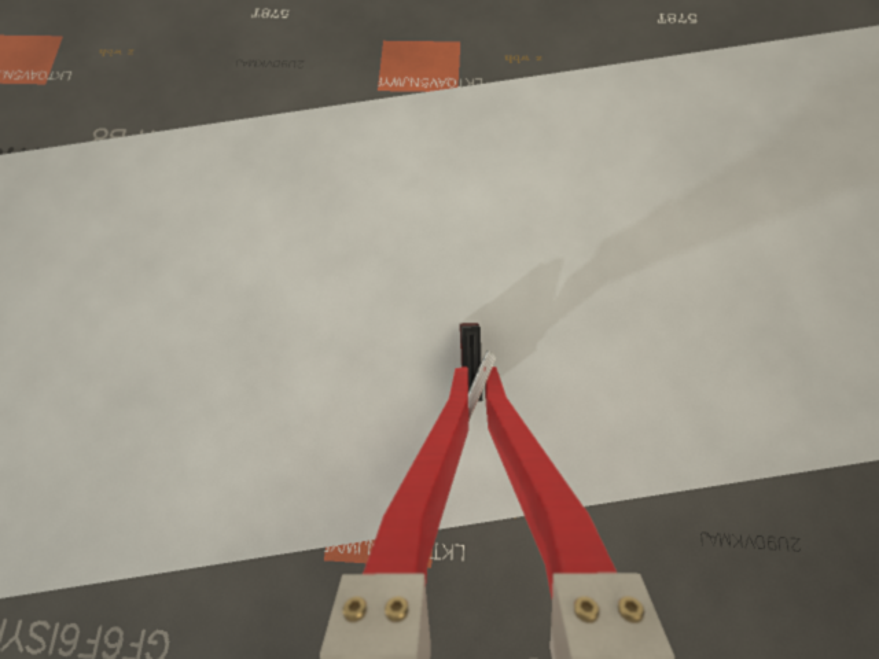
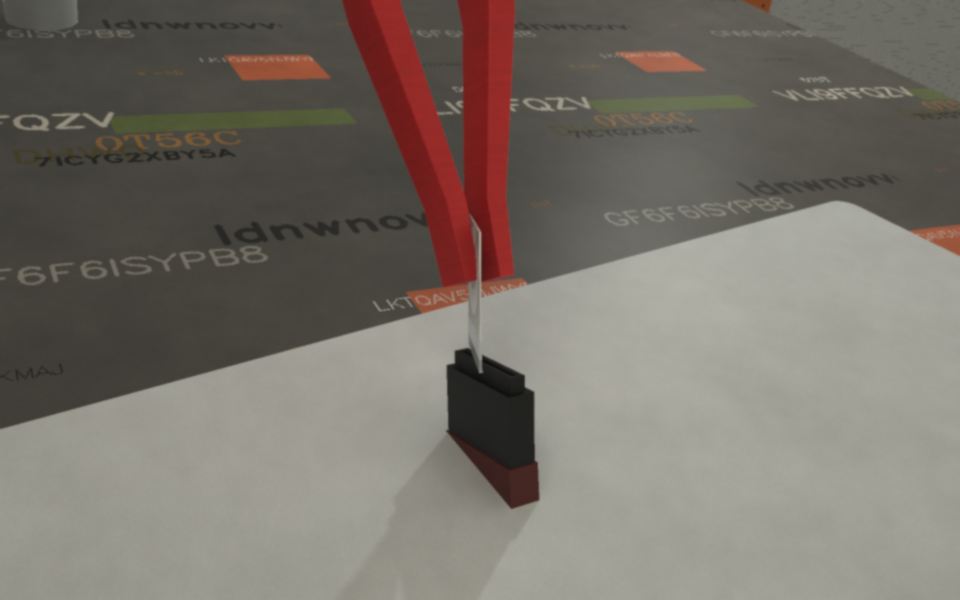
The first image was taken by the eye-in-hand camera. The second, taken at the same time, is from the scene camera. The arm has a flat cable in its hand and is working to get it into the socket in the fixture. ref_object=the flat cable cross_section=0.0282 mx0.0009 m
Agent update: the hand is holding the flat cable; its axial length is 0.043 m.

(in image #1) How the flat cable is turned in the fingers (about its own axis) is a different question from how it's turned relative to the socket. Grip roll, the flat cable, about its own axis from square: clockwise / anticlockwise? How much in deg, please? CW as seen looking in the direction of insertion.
clockwise, 25°

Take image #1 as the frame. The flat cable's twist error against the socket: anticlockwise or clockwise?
The twist error is clockwise.

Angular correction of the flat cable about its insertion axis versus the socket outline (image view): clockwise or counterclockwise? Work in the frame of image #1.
counterclockwise

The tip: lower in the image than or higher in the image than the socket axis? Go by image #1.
lower
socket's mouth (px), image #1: [472, 365]
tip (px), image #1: [476, 377]
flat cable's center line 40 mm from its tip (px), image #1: [480, 390]
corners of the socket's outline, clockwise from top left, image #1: [470, 335], [473, 335], [475, 395], [472, 395]
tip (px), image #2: [475, 357]
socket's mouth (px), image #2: [488, 362]
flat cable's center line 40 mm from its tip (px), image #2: [474, 231]
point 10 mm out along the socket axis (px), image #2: [487, 331]
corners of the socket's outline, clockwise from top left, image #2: [461, 350], [466, 350], [516, 374], [512, 375]
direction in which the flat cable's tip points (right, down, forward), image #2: [0.01, 0.96, 0.28]
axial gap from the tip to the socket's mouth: 0.0 cm
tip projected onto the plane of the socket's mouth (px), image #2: [475, 358]
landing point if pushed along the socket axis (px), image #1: [476, 377]

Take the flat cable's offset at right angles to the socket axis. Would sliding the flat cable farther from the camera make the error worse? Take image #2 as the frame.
Yes

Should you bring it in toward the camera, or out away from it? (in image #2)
In toward the camera

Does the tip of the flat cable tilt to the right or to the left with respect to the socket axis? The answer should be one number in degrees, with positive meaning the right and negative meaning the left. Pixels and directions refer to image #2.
-1
